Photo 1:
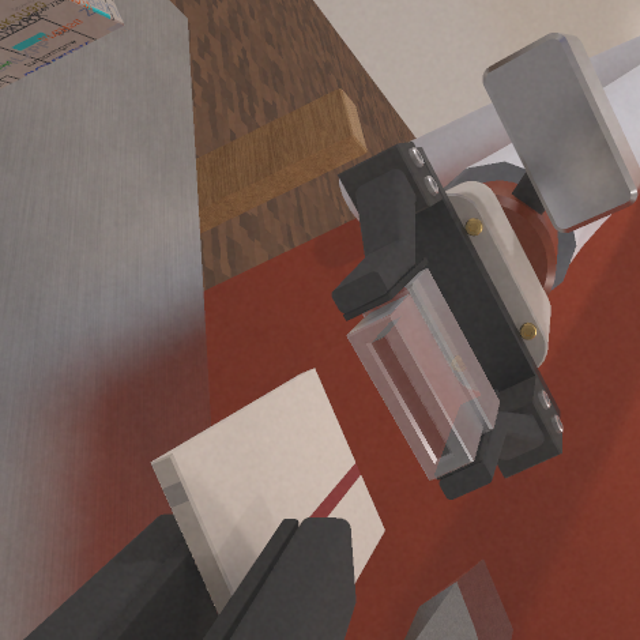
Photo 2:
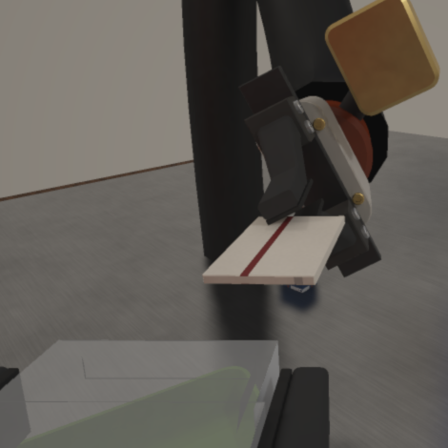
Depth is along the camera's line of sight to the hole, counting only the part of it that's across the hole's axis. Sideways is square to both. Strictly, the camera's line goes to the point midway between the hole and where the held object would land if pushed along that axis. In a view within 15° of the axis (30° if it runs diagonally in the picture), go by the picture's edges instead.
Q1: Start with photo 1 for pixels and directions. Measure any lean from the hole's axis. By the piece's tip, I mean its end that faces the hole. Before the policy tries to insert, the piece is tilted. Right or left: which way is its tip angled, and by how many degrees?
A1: Right, 4 degrees
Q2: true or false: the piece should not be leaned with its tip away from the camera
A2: true
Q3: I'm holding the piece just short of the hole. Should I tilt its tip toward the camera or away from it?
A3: Toward the camera.
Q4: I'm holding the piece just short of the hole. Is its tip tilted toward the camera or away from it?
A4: Away from the camera.
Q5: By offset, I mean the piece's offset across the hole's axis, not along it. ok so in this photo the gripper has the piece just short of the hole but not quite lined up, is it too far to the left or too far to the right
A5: too far to the left
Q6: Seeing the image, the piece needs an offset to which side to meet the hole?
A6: The right
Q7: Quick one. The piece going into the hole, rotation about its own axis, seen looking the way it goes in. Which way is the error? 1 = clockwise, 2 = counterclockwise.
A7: 1
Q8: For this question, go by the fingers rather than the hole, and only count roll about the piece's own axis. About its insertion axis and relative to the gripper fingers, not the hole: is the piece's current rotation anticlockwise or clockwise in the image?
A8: anticlockwise
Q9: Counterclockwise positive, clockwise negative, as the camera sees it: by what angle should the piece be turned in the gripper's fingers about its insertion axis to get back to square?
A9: -23°
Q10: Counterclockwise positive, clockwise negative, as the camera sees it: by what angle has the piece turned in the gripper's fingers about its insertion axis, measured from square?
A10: 23°
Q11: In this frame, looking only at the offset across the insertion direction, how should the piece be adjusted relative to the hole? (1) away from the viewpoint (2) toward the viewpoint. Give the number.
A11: 1
